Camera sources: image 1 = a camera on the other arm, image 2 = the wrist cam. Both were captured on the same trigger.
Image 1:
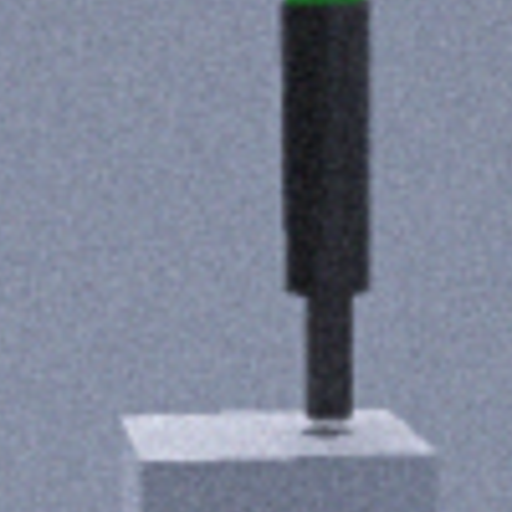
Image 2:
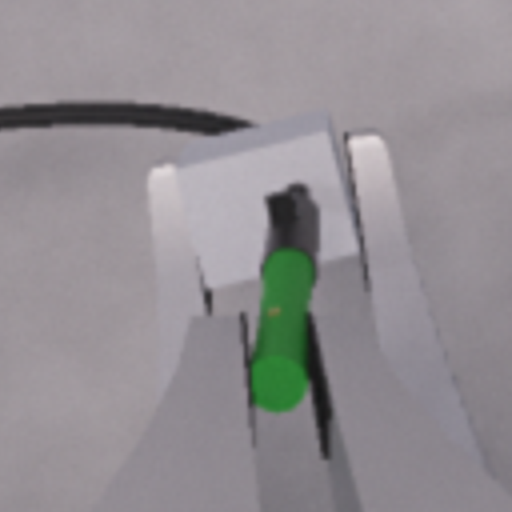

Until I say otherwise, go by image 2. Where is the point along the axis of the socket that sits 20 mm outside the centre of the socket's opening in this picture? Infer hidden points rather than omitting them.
x=292, y=235
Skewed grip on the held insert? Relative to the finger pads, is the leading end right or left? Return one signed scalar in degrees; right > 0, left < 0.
5.4
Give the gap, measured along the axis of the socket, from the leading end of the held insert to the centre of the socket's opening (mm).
1.0
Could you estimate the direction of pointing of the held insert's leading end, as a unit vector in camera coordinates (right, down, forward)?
[0.09, -0.29, 0.95]
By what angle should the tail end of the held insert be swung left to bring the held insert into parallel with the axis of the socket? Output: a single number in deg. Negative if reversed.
-0.6
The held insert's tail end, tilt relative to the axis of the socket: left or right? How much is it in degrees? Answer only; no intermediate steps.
0.6 degrees left
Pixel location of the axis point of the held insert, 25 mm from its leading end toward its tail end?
x=291, y=249
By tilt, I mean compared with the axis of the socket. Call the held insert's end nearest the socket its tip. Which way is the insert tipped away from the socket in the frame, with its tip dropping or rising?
rising
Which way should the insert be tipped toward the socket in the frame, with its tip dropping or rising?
dropping
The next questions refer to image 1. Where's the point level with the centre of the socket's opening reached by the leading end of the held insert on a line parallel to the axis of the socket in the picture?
x=328, y=428
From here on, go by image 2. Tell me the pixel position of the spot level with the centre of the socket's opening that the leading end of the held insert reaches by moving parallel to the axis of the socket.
x=297, y=193
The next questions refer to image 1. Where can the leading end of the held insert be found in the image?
x=329, y=416
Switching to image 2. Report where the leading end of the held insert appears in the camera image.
x=297, y=195
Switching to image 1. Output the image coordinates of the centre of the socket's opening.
x=325, y=431
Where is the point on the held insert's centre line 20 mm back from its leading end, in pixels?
x=326, y=179
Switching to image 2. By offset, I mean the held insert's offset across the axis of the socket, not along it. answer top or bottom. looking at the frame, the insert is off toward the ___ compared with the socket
top
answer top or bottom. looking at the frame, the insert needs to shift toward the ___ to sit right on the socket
bottom
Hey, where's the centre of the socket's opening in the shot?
x=295, y=203
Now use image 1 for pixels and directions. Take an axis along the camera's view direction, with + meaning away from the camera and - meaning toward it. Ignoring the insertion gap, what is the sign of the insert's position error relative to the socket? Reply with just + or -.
+
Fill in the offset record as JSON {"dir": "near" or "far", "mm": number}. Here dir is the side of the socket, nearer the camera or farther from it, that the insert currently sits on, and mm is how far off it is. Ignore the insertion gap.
{"dir": "far", "mm": 1.5}
